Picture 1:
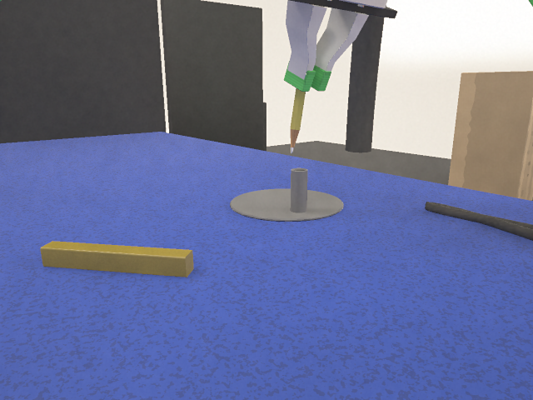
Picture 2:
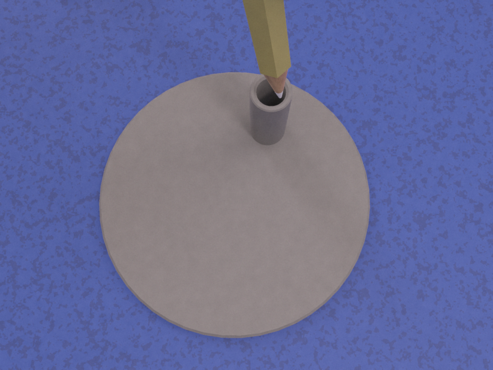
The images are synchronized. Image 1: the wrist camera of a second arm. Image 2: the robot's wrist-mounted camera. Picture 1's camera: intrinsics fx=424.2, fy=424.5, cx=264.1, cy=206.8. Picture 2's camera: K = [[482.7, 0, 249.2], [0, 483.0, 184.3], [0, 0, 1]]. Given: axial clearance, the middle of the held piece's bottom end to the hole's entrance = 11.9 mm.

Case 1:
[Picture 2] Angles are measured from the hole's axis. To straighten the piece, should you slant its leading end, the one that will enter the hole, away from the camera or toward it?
away
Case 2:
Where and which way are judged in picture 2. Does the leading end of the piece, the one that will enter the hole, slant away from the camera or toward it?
toward
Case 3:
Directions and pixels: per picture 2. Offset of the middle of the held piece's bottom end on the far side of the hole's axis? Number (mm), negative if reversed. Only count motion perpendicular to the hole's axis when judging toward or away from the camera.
-6.6
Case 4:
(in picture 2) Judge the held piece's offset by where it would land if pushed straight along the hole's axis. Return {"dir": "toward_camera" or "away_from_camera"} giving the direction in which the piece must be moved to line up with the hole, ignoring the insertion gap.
{"dir": "away_from_camera"}
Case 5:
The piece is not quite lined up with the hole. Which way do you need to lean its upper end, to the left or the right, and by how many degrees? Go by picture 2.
To the right, 8°
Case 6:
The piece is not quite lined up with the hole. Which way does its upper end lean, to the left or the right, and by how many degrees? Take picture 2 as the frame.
To the left, 8°
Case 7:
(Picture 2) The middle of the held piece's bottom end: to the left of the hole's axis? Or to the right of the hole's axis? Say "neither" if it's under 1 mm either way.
Right
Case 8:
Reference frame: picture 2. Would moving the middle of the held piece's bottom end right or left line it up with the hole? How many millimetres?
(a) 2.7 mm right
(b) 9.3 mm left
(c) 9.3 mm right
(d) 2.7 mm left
d
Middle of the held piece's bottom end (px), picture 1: (291, 153)
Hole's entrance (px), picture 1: (299, 169)
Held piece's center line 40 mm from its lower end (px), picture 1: (299, 100)
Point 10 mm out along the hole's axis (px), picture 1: (299, 156)
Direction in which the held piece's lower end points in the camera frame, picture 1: [-0.13, 0.97, 0.22]
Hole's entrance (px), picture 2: (271, 91)
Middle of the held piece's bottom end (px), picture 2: (280, 96)
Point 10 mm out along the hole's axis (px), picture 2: (272, 76)
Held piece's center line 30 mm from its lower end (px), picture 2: (268, 33)
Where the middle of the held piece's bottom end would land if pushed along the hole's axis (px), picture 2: (277, 112)
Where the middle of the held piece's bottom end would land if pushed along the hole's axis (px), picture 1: (291, 168)
